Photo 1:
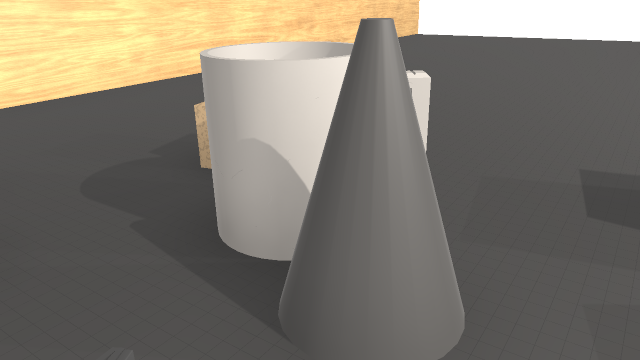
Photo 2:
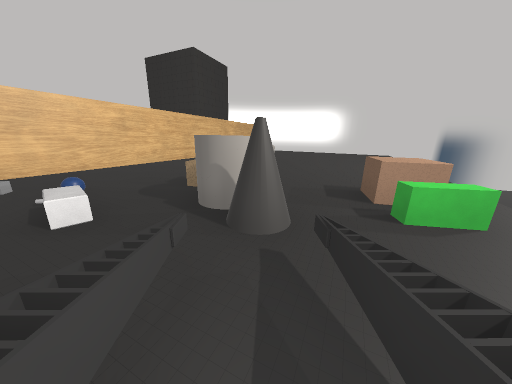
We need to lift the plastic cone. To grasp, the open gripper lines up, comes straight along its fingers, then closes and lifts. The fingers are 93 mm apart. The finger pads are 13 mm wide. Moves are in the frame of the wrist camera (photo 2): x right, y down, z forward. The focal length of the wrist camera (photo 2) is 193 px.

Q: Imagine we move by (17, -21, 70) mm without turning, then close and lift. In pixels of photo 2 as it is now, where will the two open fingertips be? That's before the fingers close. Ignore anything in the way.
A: (225, 192) and (310, 193)

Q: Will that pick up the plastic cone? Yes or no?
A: Yes
